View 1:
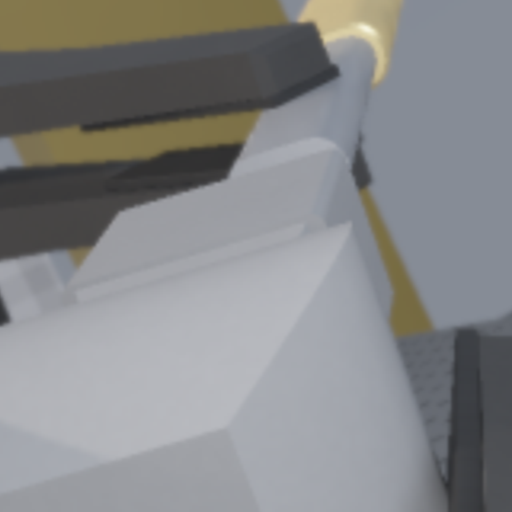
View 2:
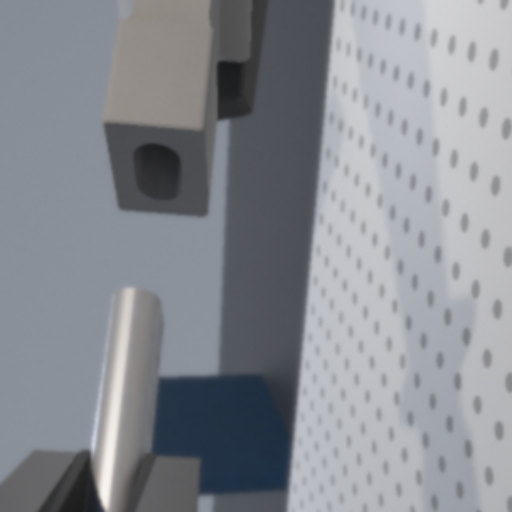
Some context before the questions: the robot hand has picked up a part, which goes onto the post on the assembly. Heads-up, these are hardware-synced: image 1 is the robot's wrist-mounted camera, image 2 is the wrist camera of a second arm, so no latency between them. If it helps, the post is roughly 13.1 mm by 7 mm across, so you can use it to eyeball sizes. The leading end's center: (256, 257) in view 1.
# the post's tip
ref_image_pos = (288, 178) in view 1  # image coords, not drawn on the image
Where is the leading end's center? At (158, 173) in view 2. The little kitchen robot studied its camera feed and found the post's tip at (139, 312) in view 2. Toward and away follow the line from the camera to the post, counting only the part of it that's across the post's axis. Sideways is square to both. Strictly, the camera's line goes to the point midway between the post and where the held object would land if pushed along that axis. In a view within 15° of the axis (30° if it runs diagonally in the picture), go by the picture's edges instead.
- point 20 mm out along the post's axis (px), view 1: (268, 231)
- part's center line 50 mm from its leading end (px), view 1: (155, 503)
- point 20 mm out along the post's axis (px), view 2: (151, 204)
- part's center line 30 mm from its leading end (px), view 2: (175, 36)
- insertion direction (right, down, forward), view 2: [-0.01, 0.91, -0.42]
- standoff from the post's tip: 25.8 mm
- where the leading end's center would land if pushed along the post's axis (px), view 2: (142, 310)
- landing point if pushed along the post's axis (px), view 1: (284, 185)

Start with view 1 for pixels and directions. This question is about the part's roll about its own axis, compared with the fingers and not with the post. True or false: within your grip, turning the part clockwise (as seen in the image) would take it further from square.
False

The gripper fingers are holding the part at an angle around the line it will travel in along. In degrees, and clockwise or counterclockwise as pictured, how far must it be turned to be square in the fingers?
21 degrees, clockwise

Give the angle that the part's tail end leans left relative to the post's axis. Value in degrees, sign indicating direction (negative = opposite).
0

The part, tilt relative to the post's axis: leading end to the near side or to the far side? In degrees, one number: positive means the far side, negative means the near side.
-1

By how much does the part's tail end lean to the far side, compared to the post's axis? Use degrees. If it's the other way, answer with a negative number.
1

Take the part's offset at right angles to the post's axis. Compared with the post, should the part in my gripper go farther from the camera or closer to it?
It should go closer to the camera.

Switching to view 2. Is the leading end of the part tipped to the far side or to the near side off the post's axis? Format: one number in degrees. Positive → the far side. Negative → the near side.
1
